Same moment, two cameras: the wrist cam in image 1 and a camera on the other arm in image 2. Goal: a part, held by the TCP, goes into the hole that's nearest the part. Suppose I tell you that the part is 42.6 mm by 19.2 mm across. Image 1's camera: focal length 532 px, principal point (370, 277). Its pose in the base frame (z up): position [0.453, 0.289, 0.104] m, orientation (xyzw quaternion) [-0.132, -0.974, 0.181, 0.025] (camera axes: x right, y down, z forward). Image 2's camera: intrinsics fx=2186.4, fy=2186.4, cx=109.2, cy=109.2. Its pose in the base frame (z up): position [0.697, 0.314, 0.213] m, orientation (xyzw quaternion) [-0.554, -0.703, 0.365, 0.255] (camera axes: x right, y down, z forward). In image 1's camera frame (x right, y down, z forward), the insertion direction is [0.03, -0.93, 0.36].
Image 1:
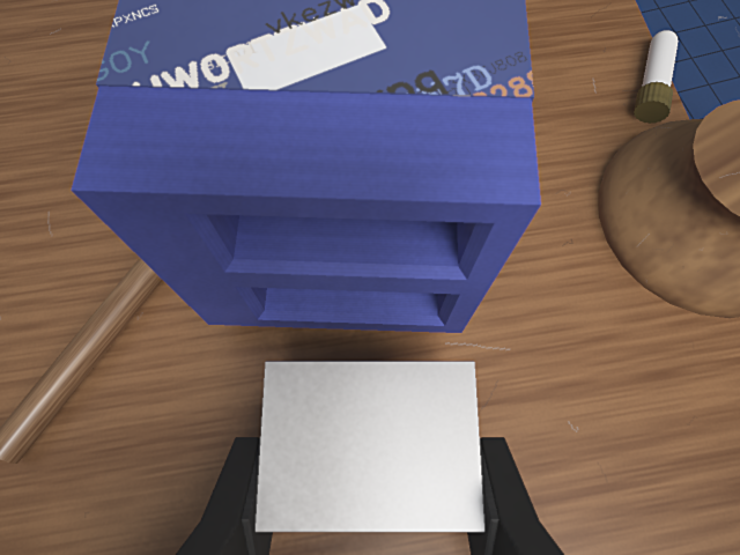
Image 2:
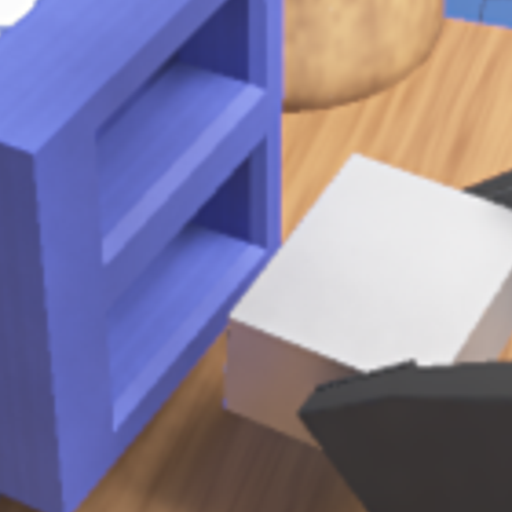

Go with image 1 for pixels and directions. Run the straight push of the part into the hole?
No. Swing the part's back end 2.1° left and 3.3° towards the camera, pivoting on its leading end. Shift the part 5 mm left and 3 mm away from the camera. Then push it straight in.

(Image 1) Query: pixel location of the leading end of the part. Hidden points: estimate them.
(370, 367)

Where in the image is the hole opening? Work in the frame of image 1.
(349, 308)

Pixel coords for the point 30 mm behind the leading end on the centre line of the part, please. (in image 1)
(370, 515)

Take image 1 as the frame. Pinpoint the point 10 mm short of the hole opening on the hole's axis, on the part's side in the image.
(347, 349)

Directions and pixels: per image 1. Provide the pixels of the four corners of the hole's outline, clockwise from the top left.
(246, 290), (449, 297), (437, 323), (263, 317)

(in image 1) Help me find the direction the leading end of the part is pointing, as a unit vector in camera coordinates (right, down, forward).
[0.00, -0.95, 0.30]

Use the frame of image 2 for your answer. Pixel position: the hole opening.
(192, 278)

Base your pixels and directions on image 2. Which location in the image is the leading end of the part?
(289, 277)

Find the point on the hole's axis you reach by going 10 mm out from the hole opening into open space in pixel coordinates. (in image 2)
(247, 299)

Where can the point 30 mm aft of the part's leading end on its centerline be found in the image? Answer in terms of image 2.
(469, 347)

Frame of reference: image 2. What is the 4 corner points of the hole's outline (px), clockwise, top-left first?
(260, 150), (261, 248), (120, 413), (114, 313)

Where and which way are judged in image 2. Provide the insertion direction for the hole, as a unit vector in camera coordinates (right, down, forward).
[-0.85, -0.29, 0.45]

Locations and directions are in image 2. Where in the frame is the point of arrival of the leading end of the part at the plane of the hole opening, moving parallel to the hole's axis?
(209, 247)

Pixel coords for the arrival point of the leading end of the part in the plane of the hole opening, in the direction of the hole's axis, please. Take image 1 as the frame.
(372, 305)
